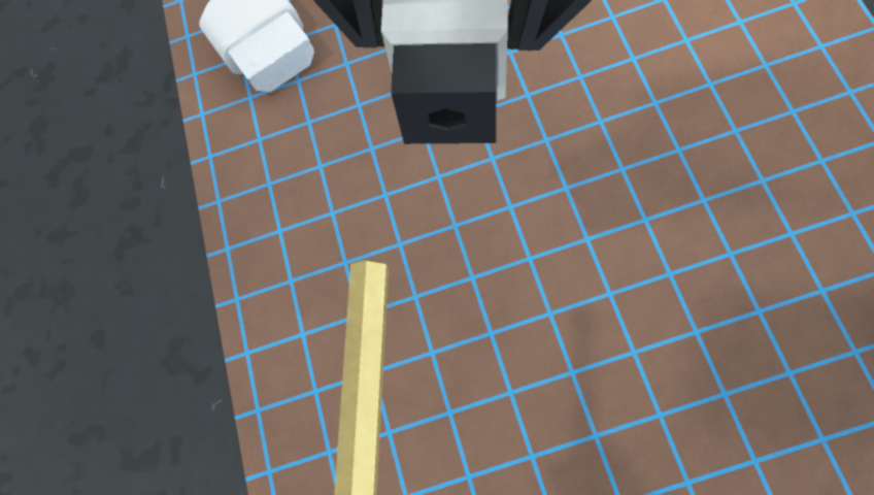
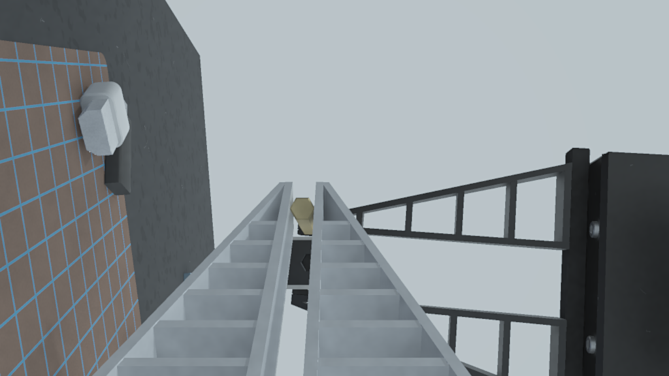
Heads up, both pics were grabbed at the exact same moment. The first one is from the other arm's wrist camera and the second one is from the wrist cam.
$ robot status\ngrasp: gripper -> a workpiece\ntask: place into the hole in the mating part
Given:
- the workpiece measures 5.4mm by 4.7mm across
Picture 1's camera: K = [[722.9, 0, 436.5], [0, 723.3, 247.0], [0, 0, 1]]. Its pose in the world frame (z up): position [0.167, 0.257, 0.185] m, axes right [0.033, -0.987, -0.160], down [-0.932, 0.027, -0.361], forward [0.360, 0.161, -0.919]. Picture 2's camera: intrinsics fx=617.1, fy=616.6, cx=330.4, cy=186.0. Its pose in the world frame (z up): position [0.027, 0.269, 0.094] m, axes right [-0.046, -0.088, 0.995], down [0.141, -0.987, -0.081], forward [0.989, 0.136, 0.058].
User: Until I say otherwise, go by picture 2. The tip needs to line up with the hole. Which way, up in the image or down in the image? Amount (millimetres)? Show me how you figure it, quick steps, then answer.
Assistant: Tip at (309, 226), hole at (310, 262)
Gap along the axis ≈ 21.7 mm
Pushed straight in, it lands at (312, 231)
Its miss has a component of 31.0 px up in the image
Scale that way ≈ 3.2 px/mm
Offset = 31.0 / 3.2 = 9.7 mm
Answer: 9.7 mm down

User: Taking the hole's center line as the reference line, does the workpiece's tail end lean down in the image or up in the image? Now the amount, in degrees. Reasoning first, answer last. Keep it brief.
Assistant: Tip at (309, 226)
30 mm back along its center line: (305, 216)
If it were straight, that would be at (305, 216)
The difference has a component of 0.6 px up in the image
At about 4.29 px/mm, that's 0.6 / 4.29 = 0.1 mm
Its tail end leans asin(0.1 / 30) = 0° that way
Answer: 0°
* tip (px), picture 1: (370, 264)
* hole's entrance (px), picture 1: (446, 119)
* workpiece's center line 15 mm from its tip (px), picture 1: (363, 378)
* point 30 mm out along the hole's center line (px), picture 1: (441, 327)
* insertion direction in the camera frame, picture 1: [0.03, -0.95, 0.32]
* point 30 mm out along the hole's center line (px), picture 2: (306, 260)
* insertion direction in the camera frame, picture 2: [0.00, 0.14, 0.99]
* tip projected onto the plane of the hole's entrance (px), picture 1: (378, 119)

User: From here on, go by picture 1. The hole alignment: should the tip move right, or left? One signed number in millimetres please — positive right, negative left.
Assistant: 9.7

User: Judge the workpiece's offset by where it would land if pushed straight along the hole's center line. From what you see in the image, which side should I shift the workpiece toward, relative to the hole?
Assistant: The right

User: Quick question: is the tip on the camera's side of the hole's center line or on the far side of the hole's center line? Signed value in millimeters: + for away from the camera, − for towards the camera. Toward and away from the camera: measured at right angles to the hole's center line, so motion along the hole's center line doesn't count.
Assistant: 0.8

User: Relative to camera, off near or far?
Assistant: Far
